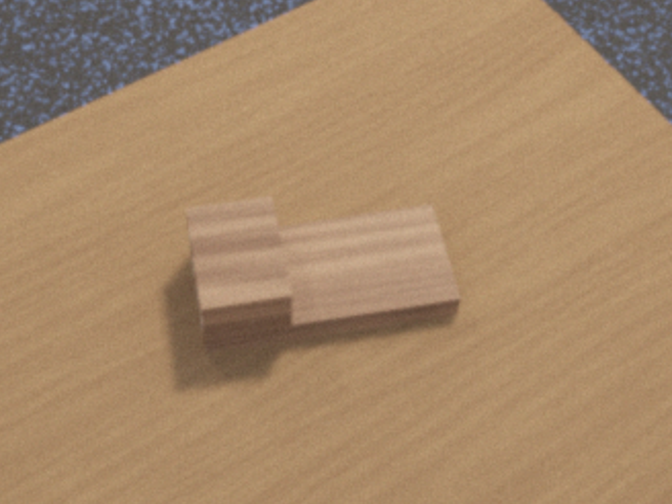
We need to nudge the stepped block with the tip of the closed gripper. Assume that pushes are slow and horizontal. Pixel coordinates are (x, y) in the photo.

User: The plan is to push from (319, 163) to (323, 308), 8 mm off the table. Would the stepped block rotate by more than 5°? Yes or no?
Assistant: Yes
